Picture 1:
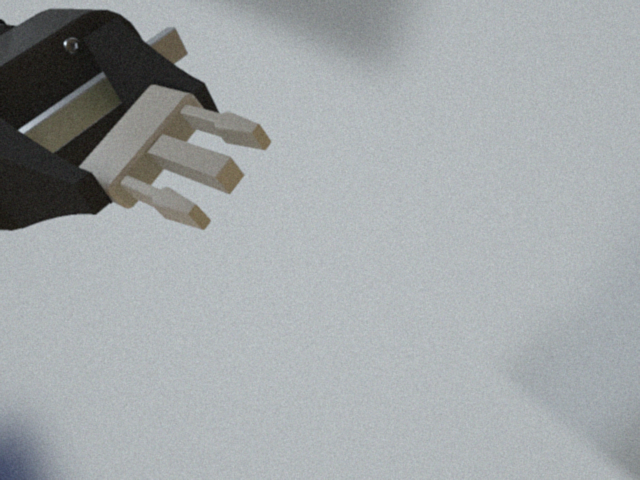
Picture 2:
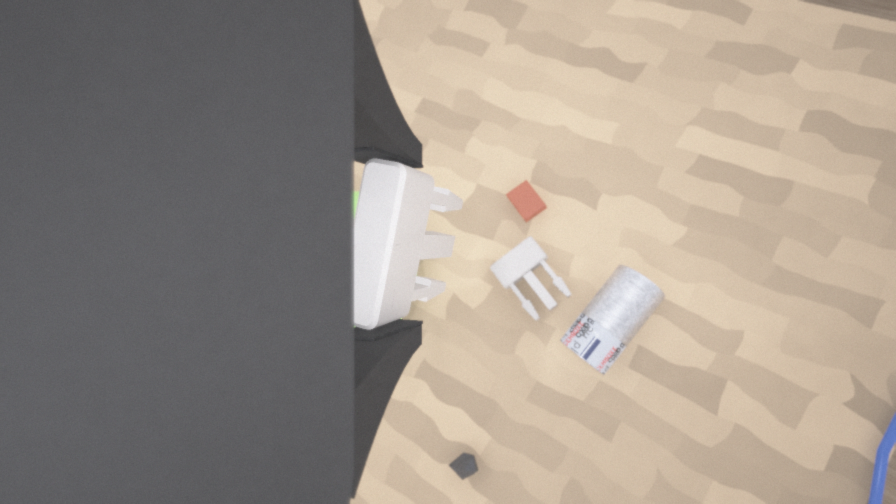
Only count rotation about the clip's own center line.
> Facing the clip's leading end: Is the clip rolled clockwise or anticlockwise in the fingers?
anticlockwise

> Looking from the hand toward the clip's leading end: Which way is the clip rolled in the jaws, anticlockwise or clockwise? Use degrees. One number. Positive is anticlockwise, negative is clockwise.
-12

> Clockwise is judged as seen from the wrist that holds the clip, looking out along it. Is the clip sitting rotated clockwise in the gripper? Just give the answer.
yes

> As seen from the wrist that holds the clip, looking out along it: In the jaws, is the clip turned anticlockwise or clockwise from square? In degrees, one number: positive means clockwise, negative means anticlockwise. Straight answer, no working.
12

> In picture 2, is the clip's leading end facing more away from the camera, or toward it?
away
